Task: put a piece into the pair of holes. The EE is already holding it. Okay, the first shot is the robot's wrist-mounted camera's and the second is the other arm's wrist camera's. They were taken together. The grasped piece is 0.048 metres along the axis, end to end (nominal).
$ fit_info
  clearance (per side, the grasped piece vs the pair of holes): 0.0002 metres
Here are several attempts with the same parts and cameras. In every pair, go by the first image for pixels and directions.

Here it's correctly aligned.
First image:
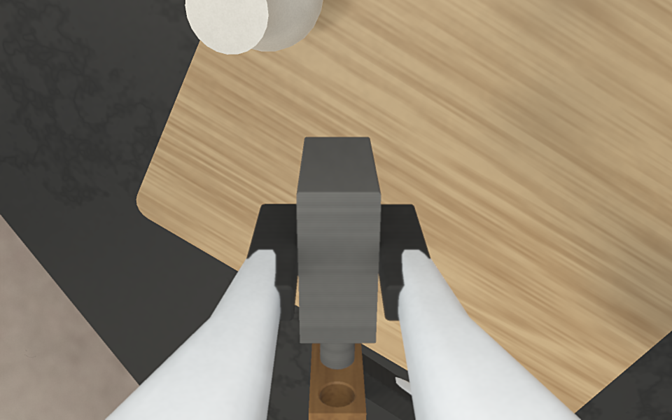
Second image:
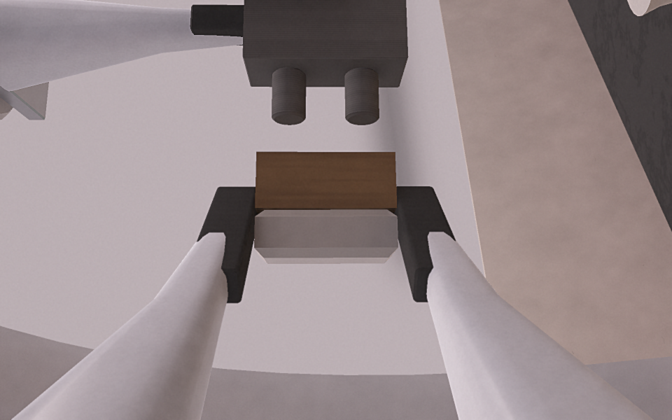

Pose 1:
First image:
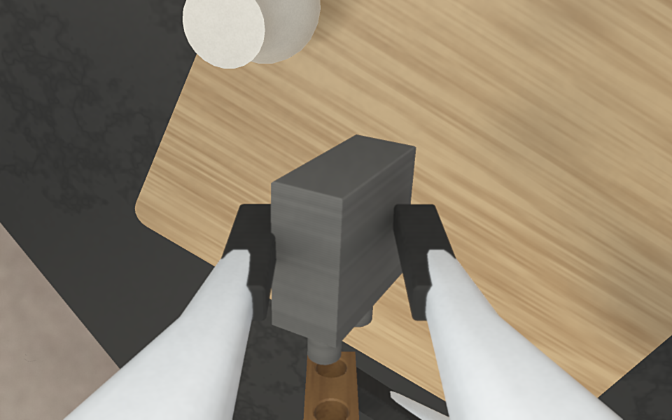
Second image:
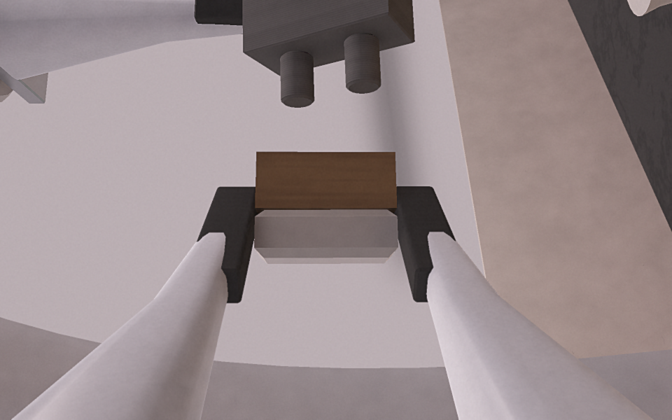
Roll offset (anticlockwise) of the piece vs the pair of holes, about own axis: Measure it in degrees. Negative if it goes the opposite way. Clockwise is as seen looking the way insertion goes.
-29
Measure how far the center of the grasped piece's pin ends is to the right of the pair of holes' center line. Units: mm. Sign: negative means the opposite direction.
2.5
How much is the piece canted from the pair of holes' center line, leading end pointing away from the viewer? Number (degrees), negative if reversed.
2
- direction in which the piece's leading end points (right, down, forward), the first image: [-0.04, 0.91, 0.42]

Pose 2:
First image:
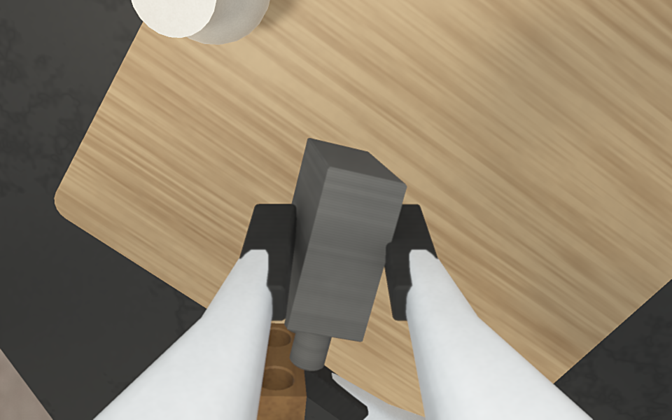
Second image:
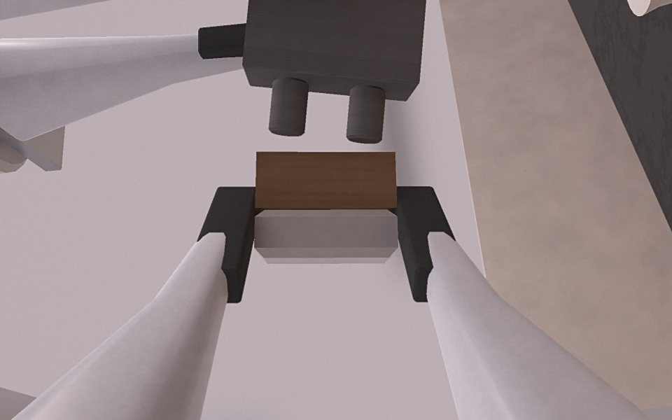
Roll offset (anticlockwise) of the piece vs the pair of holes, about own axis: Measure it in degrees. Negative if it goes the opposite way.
2
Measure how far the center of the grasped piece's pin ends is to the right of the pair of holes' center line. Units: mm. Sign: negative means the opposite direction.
6.6
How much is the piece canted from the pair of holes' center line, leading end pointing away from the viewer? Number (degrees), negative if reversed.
-6
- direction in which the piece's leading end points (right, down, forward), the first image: [-0.25, 0.94, 0.22]
